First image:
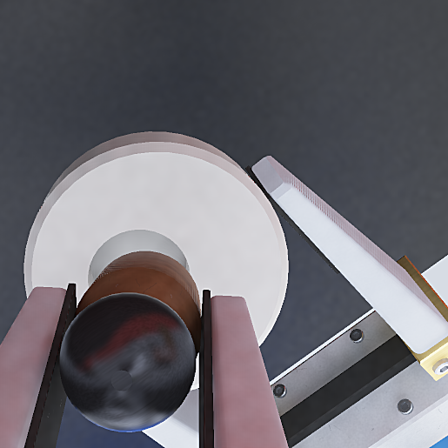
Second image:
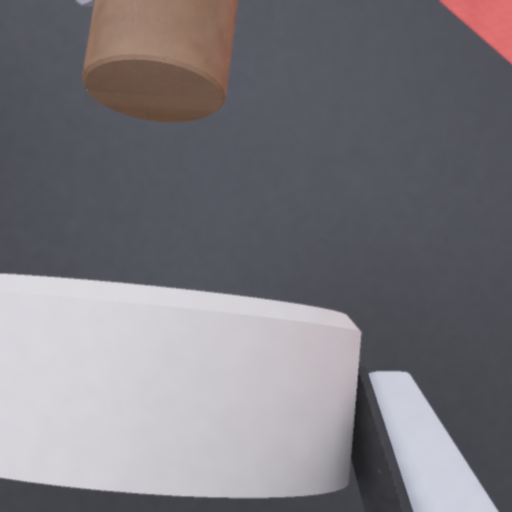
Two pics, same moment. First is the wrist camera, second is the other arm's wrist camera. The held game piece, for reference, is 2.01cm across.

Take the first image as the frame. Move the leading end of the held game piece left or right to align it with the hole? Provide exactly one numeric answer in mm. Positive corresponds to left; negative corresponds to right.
+0.9
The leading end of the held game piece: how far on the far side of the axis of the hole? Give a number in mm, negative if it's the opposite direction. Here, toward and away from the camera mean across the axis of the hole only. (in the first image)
-4.3
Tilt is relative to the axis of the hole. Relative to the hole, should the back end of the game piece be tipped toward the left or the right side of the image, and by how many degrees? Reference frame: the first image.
Toward the right side, 4 degrees
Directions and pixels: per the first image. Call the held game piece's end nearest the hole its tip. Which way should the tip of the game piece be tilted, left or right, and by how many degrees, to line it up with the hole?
Left, 4 degrees
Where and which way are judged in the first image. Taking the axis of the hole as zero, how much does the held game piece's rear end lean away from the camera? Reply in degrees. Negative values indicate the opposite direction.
-9
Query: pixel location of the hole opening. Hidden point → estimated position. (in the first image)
(139,279)
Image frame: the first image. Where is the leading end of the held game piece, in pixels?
(145,305)
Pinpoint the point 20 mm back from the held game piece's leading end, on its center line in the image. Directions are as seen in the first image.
(137,329)
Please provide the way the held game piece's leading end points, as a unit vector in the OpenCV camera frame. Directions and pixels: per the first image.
[0.03, -0.07, 1.00]
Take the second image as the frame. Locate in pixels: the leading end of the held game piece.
(153,93)
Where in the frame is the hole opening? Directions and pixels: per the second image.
(107,296)
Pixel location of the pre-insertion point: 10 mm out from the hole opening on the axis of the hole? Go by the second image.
(114,222)
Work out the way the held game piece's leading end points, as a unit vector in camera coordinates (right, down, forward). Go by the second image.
[-0.13, 0.96, -0.23]
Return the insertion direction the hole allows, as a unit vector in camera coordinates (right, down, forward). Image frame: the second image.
[-0.09, 0.99, -0.06]
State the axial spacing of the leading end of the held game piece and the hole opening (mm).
28.8
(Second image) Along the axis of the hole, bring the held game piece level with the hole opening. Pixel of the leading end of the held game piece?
(133,299)
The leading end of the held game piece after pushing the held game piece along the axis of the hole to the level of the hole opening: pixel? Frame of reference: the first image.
(142,260)
